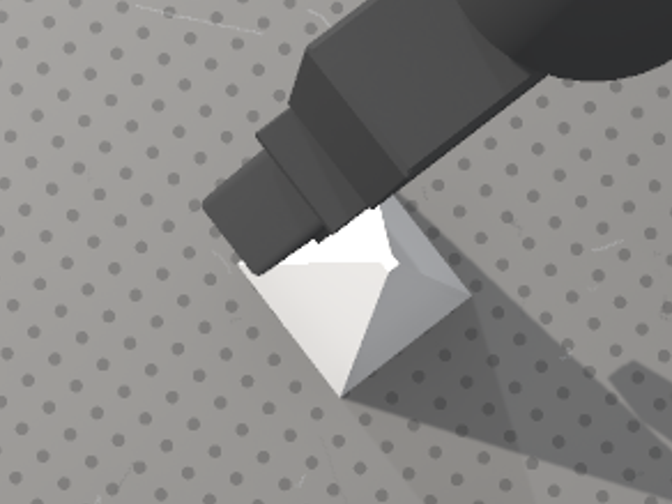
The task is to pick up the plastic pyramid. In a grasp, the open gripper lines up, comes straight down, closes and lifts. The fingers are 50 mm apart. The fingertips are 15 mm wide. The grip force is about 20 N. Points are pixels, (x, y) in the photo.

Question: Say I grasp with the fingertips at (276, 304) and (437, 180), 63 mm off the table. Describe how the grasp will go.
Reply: It's held firmly, and lifts cleanly.
